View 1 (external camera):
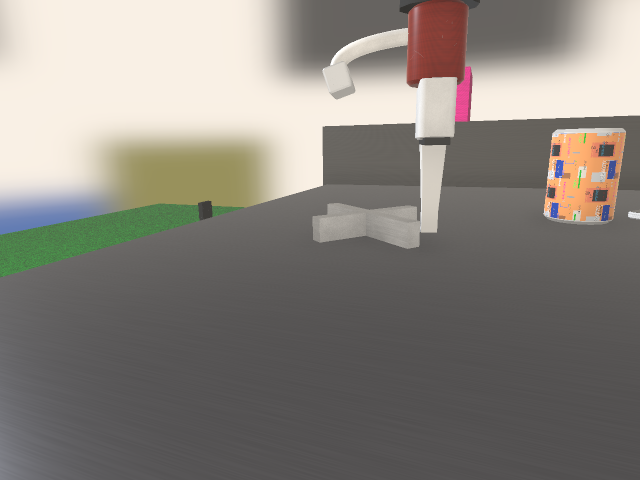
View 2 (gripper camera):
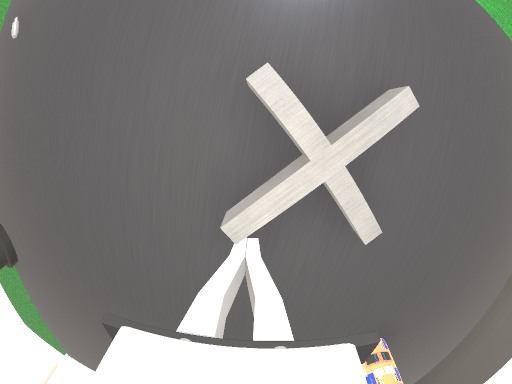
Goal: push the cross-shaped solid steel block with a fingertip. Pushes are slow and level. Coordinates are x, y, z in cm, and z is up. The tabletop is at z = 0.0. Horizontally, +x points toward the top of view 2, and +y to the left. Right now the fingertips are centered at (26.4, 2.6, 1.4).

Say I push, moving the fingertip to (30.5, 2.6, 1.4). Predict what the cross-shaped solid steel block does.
It slides, and turns clockwise by about 20° (seen from above).
